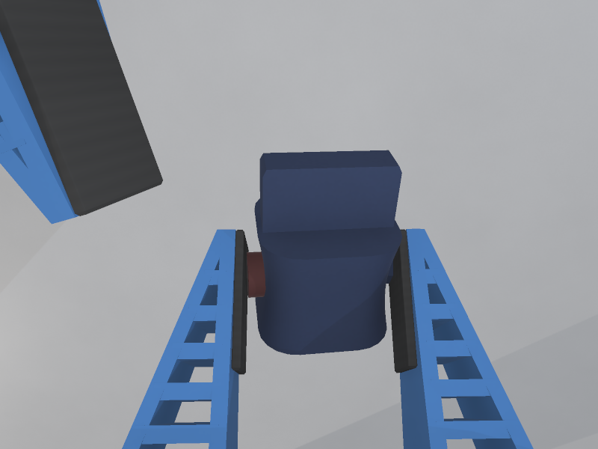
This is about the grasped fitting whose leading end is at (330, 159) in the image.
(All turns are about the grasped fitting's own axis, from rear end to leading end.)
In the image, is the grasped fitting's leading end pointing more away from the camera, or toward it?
Toward
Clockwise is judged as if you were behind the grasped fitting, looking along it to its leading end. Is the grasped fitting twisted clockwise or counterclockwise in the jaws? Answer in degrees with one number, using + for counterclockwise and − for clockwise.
-6.6
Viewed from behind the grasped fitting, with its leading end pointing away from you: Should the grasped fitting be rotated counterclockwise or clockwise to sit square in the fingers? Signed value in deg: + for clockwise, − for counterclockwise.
-6.6
